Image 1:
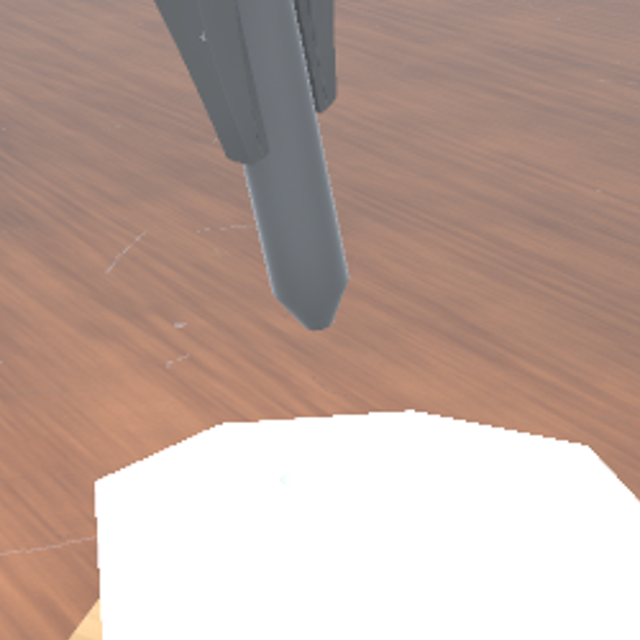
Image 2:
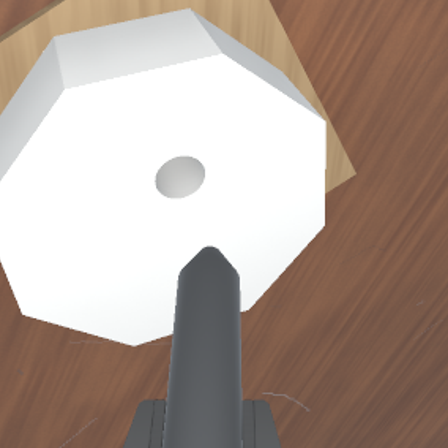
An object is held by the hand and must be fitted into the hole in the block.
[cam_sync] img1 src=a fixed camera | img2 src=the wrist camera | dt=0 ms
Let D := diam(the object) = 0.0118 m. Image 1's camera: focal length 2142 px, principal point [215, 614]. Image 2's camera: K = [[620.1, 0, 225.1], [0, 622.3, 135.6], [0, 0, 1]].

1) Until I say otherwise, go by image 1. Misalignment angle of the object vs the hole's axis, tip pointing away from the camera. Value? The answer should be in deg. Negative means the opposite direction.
15

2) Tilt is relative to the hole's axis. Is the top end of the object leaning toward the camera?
Yes

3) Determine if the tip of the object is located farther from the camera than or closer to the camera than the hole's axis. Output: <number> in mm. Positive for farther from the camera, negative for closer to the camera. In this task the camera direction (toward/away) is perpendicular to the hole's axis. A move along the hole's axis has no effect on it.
-1

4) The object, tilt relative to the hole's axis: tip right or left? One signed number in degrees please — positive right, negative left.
10
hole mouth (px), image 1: [317, 479]
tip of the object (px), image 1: [318, 322]
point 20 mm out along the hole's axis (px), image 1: [317, 357]
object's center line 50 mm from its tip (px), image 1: [252, 15]
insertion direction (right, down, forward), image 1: [0.02, 0.91, 0.40]
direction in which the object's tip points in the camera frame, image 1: [0.21, 0.77, 0.61]
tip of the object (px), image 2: [210, 254]
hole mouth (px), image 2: [180, 177]
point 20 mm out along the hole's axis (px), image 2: [204, 232]
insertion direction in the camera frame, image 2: [-0.30, -0.51, 0.80]
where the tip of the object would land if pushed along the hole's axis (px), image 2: [178, 180]
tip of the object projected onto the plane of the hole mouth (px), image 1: [319, 481]

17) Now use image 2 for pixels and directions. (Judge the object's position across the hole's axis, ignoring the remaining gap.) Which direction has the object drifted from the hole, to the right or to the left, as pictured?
It has drifted to the left.
